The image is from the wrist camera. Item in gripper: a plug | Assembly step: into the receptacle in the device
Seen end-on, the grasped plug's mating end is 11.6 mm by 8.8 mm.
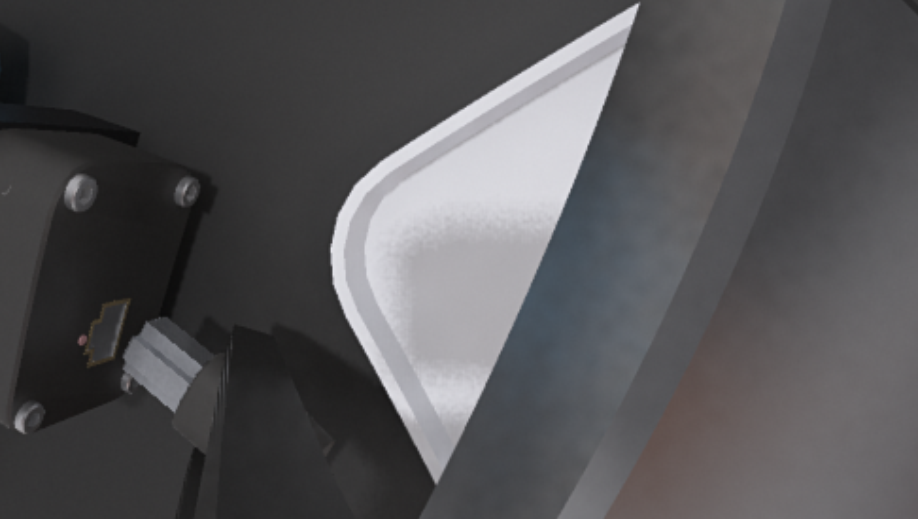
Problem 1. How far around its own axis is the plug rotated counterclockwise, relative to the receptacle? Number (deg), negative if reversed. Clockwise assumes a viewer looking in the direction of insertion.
0
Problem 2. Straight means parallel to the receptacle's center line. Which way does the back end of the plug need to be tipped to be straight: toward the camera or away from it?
The back end needs to be tipped toward the camera.
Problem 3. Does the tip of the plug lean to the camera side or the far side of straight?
It leans to the camera side, by 5°.
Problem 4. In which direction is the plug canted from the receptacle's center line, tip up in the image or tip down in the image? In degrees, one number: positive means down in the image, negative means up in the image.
-11
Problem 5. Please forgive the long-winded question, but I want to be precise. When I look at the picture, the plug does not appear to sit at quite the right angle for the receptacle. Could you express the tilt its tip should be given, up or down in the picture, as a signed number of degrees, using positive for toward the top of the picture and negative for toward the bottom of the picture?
-11°
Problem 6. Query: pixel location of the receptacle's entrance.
(109, 332)
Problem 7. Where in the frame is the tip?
(143, 342)
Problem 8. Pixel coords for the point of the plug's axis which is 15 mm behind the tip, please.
(199, 388)
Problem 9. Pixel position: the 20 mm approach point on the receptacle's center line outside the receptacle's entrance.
(188, 375)
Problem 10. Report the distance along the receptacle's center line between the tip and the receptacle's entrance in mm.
8 mm
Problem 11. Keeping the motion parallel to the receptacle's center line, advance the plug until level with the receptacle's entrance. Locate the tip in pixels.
(110, 324)
